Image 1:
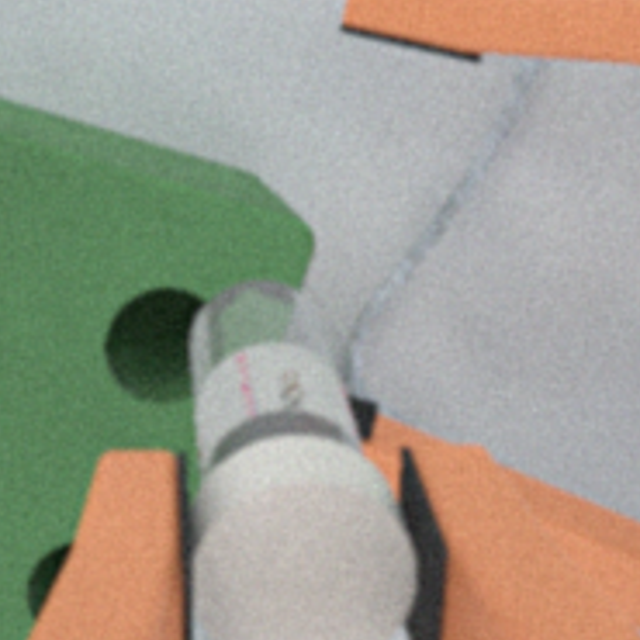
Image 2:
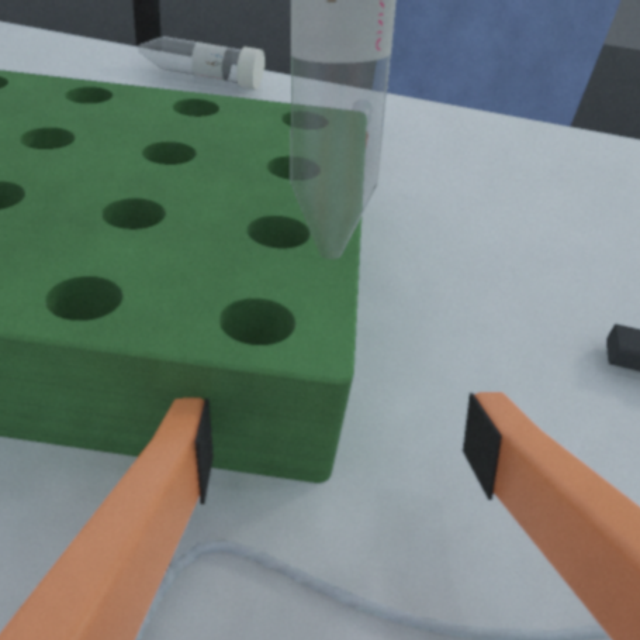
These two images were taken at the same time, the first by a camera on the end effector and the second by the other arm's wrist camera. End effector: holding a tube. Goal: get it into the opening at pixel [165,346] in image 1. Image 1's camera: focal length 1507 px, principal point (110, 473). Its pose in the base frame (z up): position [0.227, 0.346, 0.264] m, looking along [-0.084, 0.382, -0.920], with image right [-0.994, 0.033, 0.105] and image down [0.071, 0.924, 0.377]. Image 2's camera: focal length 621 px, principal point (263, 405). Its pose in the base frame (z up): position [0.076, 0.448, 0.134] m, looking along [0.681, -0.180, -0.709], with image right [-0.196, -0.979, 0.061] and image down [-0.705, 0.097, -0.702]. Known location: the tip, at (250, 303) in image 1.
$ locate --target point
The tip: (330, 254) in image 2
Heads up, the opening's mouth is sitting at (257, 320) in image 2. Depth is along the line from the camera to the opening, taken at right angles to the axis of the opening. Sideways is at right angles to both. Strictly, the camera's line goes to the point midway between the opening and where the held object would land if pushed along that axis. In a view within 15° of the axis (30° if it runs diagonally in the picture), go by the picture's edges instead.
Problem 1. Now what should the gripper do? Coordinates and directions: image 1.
Tilt the tube's back end 8 degrees right, pivoting on its tip. Shift the tube 14.1 mm left and 7.4 mm away from the camera. Then push it straight in.
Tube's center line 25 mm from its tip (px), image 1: (262, 370)
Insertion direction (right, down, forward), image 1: [-0.11, -0.38, 0.92]
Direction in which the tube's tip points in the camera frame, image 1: [0.02, -0.44, 0.90]
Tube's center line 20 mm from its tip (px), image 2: (335, 160)
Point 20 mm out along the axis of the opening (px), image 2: (262, 250)
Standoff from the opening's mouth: 23.7 mm
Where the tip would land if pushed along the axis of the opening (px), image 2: (317, 339)
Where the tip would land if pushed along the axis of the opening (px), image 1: (221, 262)
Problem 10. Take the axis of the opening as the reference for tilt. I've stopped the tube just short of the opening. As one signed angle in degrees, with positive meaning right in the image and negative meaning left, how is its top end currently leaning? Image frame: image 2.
-5°
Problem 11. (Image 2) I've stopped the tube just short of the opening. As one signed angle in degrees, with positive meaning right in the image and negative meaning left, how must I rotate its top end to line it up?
5°
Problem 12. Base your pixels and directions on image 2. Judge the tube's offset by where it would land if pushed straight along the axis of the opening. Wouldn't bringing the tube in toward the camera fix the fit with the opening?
No
